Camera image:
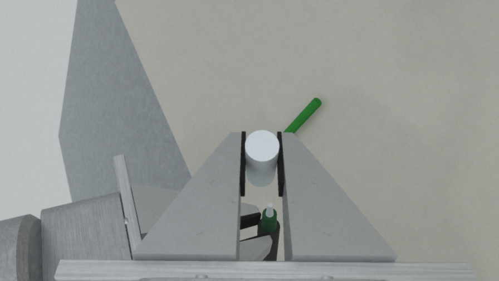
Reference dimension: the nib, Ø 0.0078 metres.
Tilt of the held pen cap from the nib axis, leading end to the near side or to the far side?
far side
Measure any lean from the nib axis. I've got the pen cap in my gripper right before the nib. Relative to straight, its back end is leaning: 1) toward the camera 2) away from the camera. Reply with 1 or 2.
1
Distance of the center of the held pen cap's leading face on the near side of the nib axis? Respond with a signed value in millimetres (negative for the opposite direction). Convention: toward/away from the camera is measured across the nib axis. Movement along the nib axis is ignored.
-1.6
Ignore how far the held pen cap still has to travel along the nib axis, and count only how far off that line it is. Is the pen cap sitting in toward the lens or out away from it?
out
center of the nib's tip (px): (270, 205)
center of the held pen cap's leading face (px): (260, 173)
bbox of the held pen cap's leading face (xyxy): [246, 159, 275, 187]
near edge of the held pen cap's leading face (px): (259, 187)
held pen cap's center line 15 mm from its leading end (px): (261, 159)
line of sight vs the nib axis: 32 degrees
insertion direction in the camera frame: [0.00, 0.66, 0.75]
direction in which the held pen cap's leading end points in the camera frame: [0.01, 0.43, 0.90]
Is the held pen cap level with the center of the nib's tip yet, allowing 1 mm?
no
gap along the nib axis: 22.4 mm
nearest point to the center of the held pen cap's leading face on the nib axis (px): (272, 176)
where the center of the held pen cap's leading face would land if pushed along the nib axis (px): (259, 201)
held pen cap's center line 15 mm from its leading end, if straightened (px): (261, 150)
